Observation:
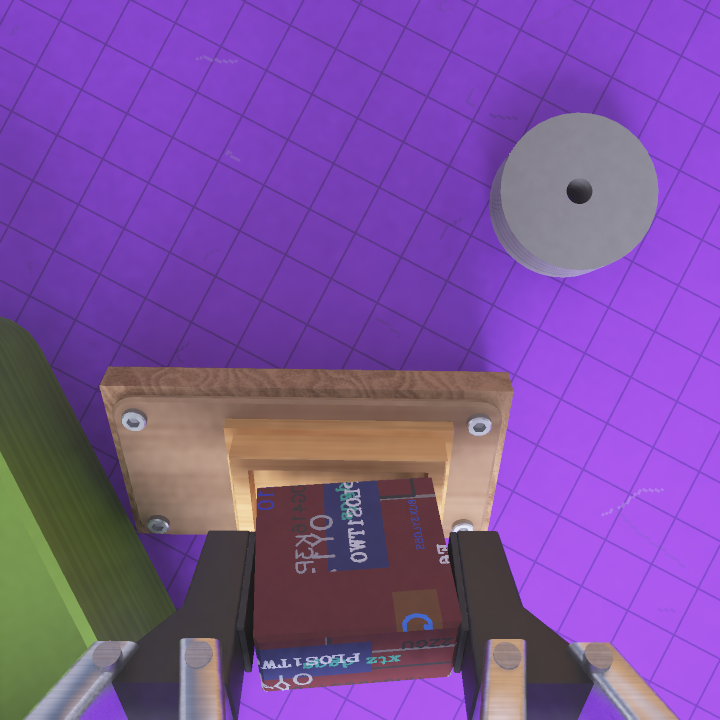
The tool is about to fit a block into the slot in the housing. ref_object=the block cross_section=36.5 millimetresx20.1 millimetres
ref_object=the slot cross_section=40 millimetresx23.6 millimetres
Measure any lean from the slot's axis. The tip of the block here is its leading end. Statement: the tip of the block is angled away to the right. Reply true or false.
false
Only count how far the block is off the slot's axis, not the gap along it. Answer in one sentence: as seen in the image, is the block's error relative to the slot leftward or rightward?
Its error is rightward.
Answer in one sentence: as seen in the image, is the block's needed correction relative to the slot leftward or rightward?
Its needed correction is leftward.
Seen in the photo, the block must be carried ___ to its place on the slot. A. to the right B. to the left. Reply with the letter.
B
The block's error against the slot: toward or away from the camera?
Toward
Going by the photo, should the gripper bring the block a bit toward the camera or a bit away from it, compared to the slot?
A bit away from the camera, 6.5 mm.
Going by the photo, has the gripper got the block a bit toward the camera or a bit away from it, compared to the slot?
A bit toward the camera, 6.5 mm.
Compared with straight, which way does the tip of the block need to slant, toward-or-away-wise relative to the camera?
Away from the camera
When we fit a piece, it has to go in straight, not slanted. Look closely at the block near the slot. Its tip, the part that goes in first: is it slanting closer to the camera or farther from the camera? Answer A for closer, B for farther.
A
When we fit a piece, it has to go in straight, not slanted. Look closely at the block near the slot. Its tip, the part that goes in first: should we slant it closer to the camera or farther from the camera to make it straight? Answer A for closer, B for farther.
B
